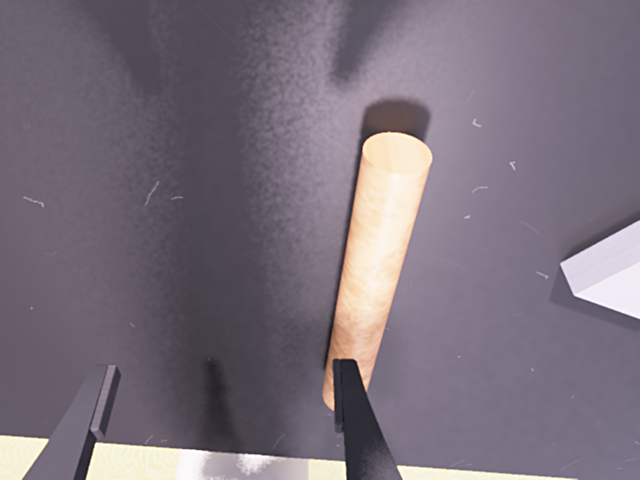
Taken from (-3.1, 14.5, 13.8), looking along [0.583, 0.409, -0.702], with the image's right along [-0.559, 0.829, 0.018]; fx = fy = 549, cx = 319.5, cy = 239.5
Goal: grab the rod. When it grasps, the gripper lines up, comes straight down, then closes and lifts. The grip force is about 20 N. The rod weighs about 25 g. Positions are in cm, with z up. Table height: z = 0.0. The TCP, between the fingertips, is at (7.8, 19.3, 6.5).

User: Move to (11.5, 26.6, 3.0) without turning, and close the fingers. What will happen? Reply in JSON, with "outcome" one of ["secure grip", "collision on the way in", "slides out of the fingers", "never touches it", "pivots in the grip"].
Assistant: {"outcome": "never touches it"}

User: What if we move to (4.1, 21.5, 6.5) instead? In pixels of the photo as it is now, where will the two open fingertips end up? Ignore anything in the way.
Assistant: (274, 320) and (510, 314)

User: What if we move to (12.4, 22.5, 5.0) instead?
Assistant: (175, 417) and (330, 414)

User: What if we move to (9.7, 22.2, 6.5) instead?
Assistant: (196, 426) and (378, 422)

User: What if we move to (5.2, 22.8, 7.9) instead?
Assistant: (297, 414) and (529, 408)

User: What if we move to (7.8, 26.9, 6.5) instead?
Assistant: (368, 441) and (540, 436)
